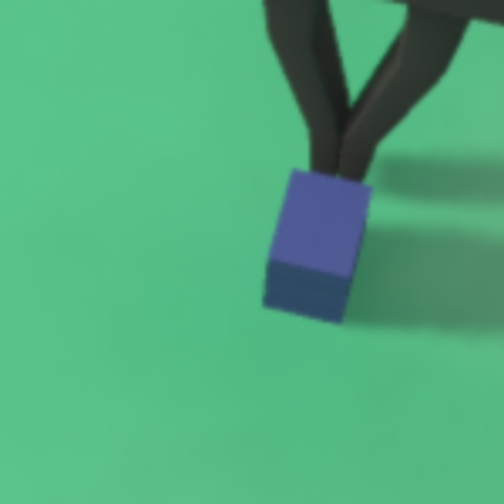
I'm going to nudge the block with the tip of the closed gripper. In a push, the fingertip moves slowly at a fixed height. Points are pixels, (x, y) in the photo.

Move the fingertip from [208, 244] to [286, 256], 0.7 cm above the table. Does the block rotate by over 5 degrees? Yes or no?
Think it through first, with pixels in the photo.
In the photo, it goes mostly right.
The center of mass is at [316, 247]. Projected to the push's height, it's at [314, 260].
The push's line passes through the center of mass.
Pushing right, through the center of mass, slides it with almost no turn.
Answer: No
